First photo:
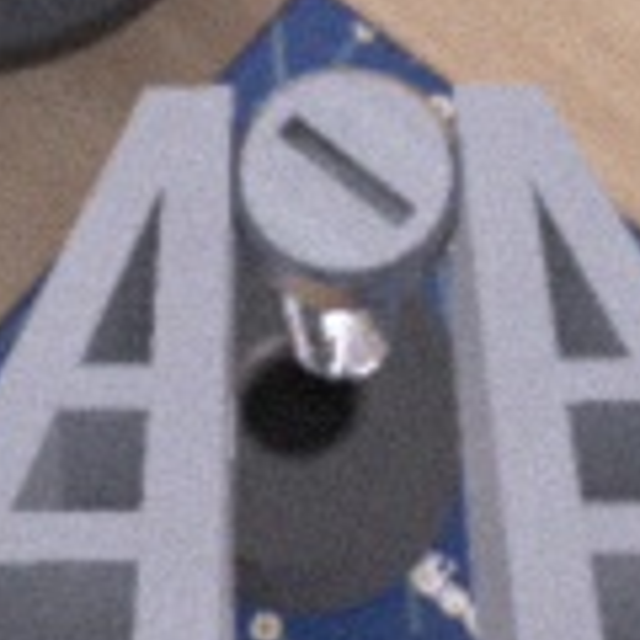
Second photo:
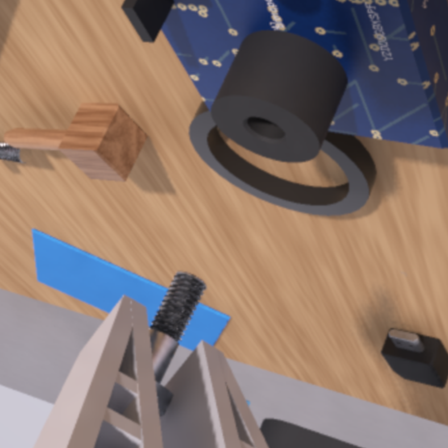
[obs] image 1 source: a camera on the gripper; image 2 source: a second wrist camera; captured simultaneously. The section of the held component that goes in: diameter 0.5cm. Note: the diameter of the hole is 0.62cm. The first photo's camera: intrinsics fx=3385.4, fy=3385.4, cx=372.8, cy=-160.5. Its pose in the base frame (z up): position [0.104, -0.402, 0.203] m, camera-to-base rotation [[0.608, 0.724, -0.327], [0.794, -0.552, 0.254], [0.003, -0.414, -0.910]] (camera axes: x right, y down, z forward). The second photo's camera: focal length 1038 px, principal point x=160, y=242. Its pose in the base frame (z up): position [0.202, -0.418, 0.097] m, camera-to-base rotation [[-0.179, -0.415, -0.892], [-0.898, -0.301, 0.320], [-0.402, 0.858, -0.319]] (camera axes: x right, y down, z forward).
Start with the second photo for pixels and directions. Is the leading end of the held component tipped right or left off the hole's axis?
right
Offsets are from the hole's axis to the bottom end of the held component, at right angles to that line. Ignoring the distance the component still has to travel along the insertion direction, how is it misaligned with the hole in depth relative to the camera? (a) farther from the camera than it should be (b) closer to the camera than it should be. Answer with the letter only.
b
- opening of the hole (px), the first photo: x=297, y=397
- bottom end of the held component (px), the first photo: x=340, y=327
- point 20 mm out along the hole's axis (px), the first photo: x=290, y=288
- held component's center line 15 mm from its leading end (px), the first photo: x=344, y=209
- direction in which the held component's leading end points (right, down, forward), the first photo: [-0.02, 0.45, 0.89]
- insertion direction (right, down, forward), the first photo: [0.00, 0.41, 0.91]
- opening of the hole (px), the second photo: x=264, y=130
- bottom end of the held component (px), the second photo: x=191, y=278
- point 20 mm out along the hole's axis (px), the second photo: x=214, y=241
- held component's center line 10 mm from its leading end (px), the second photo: x=161, y=341
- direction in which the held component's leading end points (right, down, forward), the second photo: [0.43, -0.86, 0.28]
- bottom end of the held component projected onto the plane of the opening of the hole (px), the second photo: x=265, y=114
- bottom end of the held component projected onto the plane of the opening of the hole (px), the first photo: x=343, y=477
